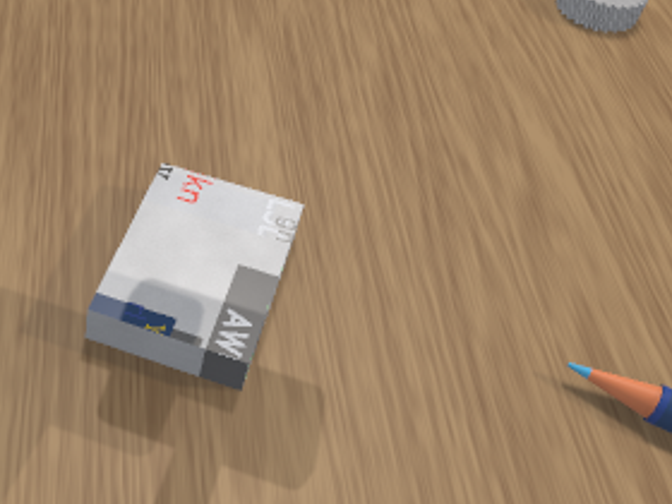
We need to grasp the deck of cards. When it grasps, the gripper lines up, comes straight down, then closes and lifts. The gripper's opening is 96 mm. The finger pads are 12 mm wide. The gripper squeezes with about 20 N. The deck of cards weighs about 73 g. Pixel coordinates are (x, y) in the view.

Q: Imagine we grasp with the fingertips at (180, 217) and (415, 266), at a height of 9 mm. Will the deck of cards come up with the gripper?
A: No.
